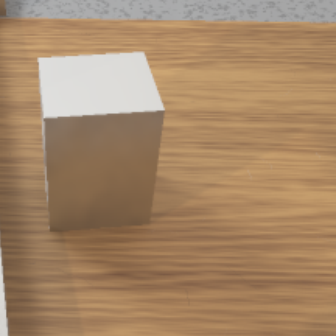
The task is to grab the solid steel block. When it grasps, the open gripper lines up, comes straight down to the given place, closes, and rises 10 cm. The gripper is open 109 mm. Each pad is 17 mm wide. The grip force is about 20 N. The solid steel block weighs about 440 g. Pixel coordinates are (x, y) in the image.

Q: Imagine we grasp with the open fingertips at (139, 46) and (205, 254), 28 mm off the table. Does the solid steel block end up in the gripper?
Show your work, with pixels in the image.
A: Way in: clear.
The fingers overlap it by 21 mm from their tips.
Width at the pads: 32 mm
Once gripped, the pads press on it head-on.
Weight: about 440 g
Center of mass: (95, 143), 17 mm horizontally from the middle of where it's gripped
The pads can hold that.
Answer: Yes
